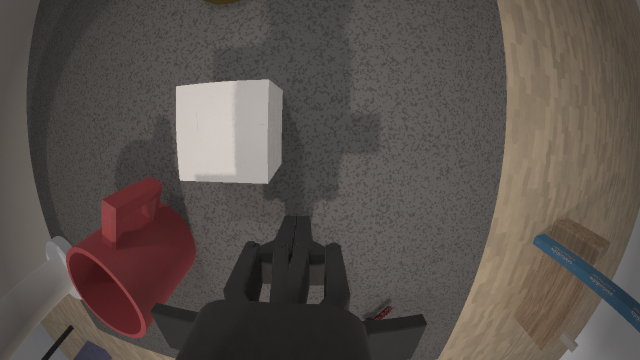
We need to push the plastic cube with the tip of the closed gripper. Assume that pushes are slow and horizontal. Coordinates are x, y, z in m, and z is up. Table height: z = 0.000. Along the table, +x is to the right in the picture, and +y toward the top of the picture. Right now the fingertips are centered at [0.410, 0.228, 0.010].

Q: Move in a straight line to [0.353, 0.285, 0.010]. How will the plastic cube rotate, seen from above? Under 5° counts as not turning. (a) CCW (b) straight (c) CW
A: c

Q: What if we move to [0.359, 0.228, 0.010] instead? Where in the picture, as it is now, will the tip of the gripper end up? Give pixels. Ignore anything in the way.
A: [224, 227]

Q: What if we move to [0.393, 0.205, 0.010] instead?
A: [275, 258]

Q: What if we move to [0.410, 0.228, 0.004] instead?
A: [298, 225]
